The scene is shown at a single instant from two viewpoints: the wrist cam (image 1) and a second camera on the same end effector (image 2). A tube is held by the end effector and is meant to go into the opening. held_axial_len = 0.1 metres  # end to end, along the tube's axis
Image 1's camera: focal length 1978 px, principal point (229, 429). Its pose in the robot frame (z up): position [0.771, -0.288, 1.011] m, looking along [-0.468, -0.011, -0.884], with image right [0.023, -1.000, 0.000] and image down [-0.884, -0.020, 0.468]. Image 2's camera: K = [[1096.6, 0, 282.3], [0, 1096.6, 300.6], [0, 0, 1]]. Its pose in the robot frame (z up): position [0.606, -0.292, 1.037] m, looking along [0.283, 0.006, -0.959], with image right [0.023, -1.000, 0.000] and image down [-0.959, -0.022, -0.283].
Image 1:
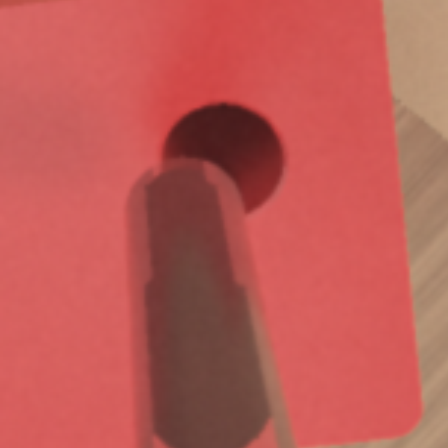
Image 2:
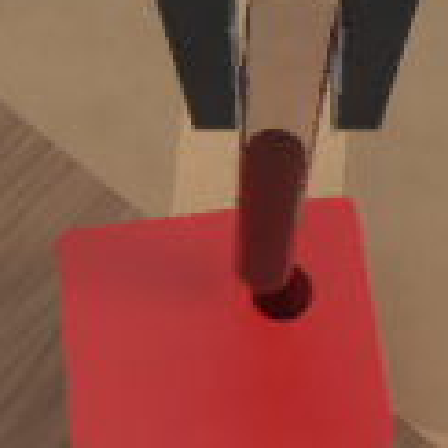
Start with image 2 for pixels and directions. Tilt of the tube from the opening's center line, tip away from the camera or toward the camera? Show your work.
If it were straight, the tube would be seen about 18° from end-on
It's seen about 22° from end-on
Its back end leans 22 - 18 = 4° away from the camera, so its tip points toward the camera
So: toward
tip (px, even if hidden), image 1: (183, 212)
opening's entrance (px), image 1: (222, 163)
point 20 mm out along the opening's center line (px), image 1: (221, 223)
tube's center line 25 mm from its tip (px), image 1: (193, 285)
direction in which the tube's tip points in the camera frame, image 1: [-0.06, -0.41, 0.91]
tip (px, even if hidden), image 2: (262, 268)
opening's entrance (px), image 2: (281, 290)
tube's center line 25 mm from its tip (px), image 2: (267, 224)
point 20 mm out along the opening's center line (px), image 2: (281, 265)
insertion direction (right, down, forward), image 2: [0.00, 0.28, 0.96]
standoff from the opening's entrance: 17.0 mm
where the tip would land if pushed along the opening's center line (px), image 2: (263, 289)
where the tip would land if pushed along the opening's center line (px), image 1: (186, 161)
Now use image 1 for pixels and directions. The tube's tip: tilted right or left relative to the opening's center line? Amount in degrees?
left, 3°
